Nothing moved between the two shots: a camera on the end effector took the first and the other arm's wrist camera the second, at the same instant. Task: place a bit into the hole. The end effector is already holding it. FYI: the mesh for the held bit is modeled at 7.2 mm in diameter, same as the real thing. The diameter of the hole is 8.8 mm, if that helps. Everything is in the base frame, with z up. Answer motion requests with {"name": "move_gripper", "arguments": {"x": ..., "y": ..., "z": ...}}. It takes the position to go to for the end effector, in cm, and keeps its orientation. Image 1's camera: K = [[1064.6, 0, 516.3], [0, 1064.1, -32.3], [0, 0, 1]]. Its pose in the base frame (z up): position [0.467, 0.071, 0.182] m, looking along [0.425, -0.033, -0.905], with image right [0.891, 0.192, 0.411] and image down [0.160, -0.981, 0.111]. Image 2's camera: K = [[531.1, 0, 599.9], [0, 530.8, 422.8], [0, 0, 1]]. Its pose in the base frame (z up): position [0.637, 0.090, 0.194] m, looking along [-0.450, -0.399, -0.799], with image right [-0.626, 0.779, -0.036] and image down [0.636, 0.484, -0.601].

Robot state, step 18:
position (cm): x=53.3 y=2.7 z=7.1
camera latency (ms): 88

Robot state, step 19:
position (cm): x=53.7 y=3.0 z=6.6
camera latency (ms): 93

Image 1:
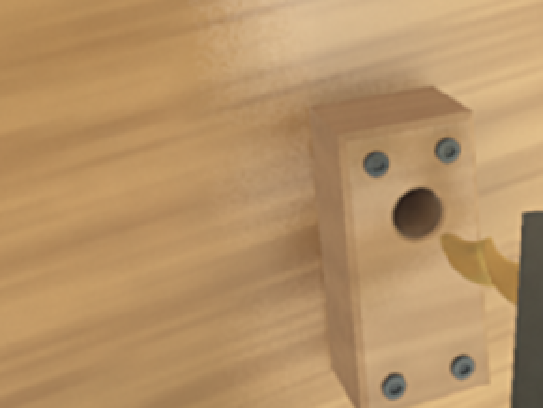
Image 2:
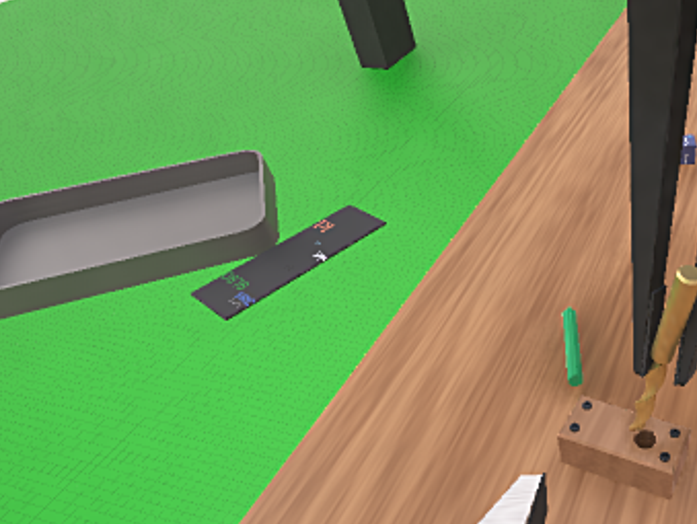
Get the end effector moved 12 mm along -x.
{"name": "move_gripper", "arguments": {"x": 52.5, "y": 3.0, "z": 6.6}}
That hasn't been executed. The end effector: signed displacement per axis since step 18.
x=0.4 y=0.3 z=-0.5
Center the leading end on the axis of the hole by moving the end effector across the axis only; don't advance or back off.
{"name": "move_gripper", "arguments": {"x": 53.4, "y": 3.2, "z": 6.6}}
